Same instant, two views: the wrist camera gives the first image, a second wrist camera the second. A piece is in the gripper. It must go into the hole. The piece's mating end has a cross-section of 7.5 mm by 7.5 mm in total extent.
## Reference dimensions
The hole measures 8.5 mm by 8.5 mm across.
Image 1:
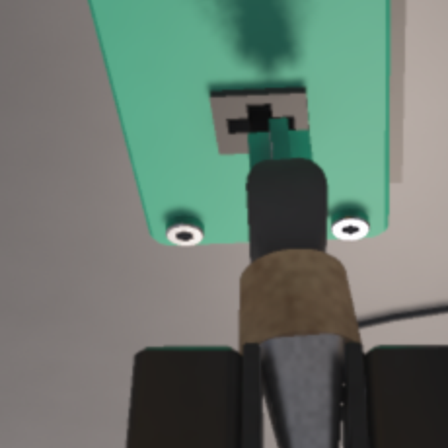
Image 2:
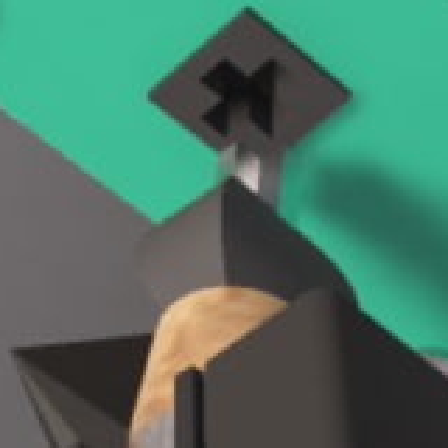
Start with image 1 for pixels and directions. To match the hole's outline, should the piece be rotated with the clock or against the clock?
against

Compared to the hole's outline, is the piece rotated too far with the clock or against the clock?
with

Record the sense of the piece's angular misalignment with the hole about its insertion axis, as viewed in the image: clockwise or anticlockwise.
clockwise

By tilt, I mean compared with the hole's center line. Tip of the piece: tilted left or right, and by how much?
Left by 4°

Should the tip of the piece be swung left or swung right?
It should be swung right.

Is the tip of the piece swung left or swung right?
It's swung left.

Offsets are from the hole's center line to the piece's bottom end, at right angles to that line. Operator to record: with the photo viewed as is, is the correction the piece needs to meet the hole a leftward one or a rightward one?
Leftward

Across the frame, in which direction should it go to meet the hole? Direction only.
left

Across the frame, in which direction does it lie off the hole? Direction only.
right

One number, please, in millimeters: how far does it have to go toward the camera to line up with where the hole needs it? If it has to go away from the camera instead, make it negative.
-3.7 mm

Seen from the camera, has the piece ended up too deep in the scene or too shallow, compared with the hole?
Too shallow

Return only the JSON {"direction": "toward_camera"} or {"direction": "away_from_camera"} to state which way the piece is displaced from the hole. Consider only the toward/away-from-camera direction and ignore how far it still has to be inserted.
{"direction": "toward_camera"}
